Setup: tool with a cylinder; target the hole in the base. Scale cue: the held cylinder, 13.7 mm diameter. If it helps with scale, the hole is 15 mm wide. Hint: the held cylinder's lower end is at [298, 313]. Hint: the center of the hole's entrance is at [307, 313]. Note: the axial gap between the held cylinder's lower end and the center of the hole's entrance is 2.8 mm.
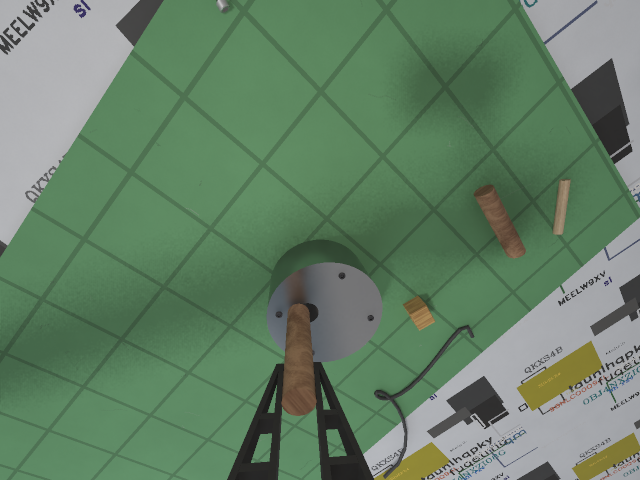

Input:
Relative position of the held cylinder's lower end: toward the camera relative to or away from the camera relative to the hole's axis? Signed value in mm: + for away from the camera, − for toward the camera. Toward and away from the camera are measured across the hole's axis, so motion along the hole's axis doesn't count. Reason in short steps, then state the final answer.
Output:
Leading end at [298, 313], hole at [307, 313]
Gap along the axis ≈ 2.8 mm
Pushed straight in, it lands at [298, 310]
Its miss has a component of 3.5 px toward the camera
Scale that way ≈ 1.33 px/mm
Offset = 3.5 / 1.33 = 2.6 mm
So: -2.6

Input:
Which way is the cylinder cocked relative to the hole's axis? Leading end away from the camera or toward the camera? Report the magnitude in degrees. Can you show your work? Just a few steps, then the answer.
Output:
If it were straight, the cylinder would be seen about 35° from end-on
It's seen about 31° from end-on
Its rear end leans 35 - 31 = 4° toward the camera, so its leading end points away from the camera
So: Away, 4 degrees

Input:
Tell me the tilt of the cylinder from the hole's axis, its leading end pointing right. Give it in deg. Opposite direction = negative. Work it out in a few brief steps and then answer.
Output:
Leading end at [298, 313]
50 mm back along its center line: [298, 373]
If it were straight, that would be at [303, 378]
The difference has a component of 3.9 px left
At about 2.24 px/mm, that's 3.9 / 2.24 = 1.7 mm
Its rear end leans asin(1.7 / 50) = 2° that way, so its leading end points right
So: 2

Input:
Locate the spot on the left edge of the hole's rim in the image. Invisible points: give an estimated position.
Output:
[295, 314]

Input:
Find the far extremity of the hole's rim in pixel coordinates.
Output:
[308, 322]

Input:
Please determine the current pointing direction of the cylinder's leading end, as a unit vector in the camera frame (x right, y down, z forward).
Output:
[-0.08, -0.27, 0.96]

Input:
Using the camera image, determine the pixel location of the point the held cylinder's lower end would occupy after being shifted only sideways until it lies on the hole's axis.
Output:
[307, 315]
